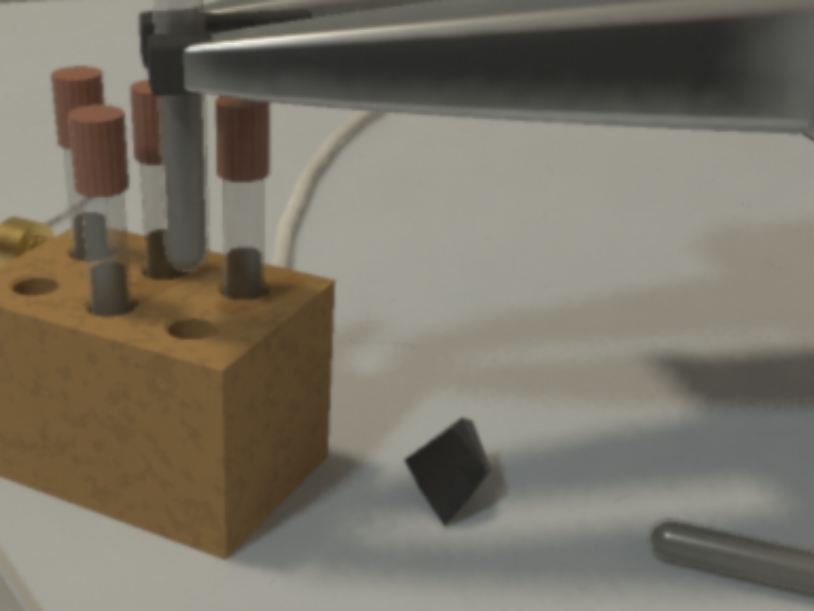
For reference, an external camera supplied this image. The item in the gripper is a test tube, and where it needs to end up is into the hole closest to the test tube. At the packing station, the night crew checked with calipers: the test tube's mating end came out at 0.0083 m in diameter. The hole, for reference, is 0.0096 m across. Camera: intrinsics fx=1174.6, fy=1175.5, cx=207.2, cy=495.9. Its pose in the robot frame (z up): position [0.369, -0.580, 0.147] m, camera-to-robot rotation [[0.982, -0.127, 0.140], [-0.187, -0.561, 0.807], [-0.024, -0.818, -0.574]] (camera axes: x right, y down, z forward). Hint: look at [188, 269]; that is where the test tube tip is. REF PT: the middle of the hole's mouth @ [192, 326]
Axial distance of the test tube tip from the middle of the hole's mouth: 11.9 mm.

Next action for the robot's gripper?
It's lined up and straight, so guide it straight in.
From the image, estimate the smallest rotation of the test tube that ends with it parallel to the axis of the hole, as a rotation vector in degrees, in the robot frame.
[0, 0, 0]
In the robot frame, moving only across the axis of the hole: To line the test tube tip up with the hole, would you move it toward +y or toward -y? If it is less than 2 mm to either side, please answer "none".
none
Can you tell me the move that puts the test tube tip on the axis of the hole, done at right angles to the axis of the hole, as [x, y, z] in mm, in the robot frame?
[0.5, 0.1, 0.0]
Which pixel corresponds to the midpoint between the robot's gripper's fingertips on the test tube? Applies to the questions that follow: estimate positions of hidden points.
[145, 52]
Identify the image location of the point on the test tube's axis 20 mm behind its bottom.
[184, 164]
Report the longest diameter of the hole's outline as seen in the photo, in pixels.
50
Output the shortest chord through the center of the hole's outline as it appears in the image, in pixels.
23
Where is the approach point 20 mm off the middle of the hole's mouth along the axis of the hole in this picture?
[189, 227]
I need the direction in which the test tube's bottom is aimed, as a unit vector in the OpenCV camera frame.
[0.02, 0.82, 0.57]
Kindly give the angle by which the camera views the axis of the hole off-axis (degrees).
63.2
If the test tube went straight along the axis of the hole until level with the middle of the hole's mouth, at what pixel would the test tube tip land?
[190, 326]
